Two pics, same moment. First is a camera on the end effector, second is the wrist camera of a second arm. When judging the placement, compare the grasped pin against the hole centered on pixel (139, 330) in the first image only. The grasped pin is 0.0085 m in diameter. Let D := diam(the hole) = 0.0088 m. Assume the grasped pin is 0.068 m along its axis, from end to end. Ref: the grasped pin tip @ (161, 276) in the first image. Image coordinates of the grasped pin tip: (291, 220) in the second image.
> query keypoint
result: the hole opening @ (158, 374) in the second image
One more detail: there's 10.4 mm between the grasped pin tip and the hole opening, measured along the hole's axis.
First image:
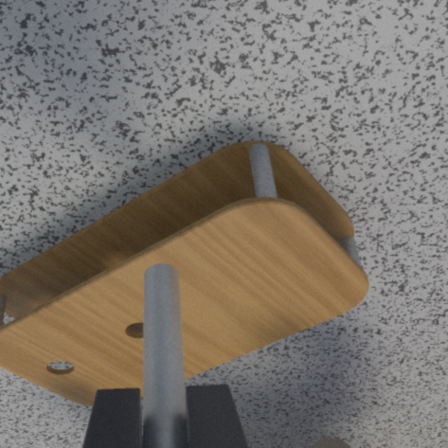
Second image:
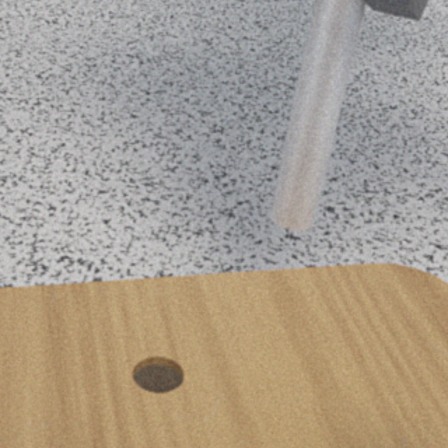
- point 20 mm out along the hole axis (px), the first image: (140, 392)
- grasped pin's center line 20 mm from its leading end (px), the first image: (163, 339)
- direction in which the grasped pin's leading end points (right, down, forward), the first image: [-0.03, -0.63, 0.77]
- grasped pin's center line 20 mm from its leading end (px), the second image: (313, 119)
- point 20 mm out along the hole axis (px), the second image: (165, 280)
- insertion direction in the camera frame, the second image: [-0.07, 0.77, 0.63]
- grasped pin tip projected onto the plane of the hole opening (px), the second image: (283, 263)
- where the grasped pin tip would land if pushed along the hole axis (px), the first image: (160, 242)
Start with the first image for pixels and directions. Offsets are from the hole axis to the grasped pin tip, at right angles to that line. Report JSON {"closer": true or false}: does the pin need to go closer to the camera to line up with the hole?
{"closer": false}
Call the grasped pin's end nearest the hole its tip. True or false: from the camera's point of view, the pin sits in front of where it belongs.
True
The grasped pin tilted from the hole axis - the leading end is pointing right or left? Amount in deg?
1° right
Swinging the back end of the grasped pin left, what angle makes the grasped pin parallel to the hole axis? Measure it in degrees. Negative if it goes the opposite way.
-1
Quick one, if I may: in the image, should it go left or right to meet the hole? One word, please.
left
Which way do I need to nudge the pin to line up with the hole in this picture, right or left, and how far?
Left, 6 mm
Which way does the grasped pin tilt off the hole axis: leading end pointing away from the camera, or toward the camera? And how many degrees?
10° away
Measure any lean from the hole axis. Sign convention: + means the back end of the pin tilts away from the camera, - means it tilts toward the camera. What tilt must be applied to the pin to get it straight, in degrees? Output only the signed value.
+10
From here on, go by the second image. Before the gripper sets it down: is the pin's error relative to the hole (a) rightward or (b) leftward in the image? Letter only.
a
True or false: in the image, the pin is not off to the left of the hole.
True
